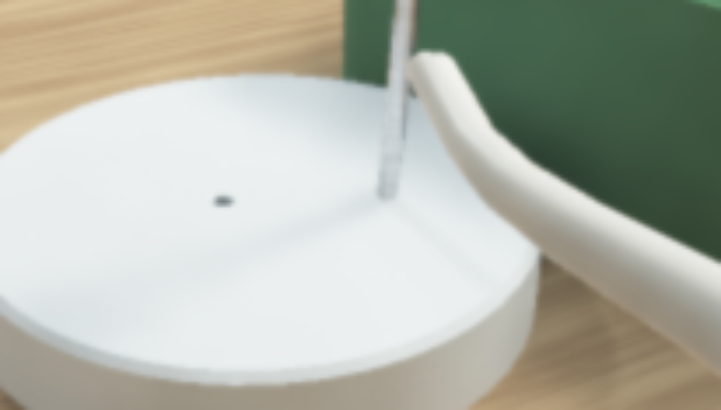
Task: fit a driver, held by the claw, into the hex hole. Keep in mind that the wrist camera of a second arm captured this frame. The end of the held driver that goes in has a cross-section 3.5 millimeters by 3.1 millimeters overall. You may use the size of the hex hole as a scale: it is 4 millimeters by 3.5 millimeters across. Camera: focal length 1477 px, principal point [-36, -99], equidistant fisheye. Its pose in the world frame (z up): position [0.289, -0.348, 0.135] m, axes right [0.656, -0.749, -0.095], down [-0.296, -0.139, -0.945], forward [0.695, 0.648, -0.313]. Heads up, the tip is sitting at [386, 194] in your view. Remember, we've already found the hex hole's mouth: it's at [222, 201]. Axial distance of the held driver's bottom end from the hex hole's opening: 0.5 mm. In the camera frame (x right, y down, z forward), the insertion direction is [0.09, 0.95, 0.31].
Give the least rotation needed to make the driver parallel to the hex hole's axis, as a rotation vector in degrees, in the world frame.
[-9, 10, 0]
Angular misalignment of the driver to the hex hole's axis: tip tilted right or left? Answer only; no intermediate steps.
left
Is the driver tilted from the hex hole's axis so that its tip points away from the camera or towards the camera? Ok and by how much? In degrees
13.3° away
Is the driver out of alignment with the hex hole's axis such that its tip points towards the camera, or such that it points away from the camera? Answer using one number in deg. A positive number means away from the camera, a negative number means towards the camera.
13.3
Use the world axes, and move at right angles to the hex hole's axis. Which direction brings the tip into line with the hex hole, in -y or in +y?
+y
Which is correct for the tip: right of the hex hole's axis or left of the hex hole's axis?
right
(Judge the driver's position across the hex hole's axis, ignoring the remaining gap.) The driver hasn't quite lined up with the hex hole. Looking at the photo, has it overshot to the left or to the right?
It has overshot to the right.
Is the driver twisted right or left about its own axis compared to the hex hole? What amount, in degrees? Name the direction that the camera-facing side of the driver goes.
Can't tell exactly from this view: somewhere between 24.0° left and 48.0° right. I'd look again from closer, or from another side.
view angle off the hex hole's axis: 59.5°
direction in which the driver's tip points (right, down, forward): [0.09, 0.84, 0.53]
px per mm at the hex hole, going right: 6.3
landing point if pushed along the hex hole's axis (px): [386, 197]
